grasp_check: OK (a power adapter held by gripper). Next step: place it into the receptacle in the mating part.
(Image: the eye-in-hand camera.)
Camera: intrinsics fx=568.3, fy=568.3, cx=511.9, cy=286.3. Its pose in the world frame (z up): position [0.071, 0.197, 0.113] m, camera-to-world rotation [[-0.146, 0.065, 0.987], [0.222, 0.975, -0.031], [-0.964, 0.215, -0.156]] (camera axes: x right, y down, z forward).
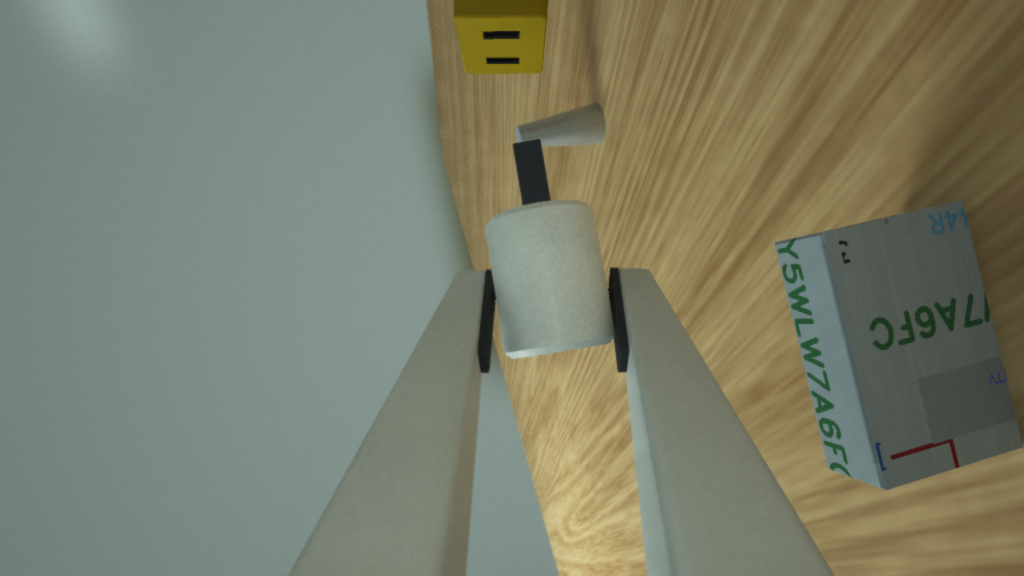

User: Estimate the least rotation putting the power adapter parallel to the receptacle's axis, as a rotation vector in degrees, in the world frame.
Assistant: [8, 1, -4]
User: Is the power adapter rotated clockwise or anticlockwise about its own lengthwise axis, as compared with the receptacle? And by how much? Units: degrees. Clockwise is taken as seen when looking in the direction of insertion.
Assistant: 3° anticlockwise
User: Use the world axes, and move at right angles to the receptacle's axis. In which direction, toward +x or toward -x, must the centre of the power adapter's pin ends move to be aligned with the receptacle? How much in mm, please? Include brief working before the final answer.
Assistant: Move to the right ≈ -6.0 mm, along [-0.15, 0.22, -0.96]
Move further from the camera ≈ 1.9 mm, along [0.99, 0.03, -0.15]
x: -6.0 × -0.15 + 1.9 × 0.99 = 2.8 mm
Final answer: 2.8 mm +x
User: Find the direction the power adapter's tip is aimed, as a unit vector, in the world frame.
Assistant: [0.06, -1.00, -0.08]
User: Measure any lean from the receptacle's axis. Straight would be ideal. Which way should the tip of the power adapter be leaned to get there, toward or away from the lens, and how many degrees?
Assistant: Toward the lens, 2°
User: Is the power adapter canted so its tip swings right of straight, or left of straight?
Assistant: Left
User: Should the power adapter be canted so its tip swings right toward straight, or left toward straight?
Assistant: Right
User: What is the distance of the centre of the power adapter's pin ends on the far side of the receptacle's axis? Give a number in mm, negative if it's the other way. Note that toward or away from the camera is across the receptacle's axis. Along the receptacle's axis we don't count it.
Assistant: -1.9
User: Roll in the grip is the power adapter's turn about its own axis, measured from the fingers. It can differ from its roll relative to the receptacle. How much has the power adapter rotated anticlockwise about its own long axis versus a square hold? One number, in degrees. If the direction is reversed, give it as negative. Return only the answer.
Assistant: 0
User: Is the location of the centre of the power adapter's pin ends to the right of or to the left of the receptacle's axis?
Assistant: right
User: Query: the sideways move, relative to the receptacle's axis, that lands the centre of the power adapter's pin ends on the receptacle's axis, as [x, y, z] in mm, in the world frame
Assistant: [2.8, -1.3, 5.5]
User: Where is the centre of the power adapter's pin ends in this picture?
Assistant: x=527, y=151
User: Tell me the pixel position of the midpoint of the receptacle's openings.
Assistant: x=502, y=48
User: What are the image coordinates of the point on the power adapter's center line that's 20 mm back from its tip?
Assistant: x=541, y=234
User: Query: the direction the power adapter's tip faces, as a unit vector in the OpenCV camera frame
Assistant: [-0.16, -0.98, 0.10]
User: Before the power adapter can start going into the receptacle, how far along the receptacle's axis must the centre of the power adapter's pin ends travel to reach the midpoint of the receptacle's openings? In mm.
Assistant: 25.8 mm
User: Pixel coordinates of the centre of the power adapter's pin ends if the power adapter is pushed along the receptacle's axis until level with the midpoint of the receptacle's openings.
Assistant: x=527, y=44
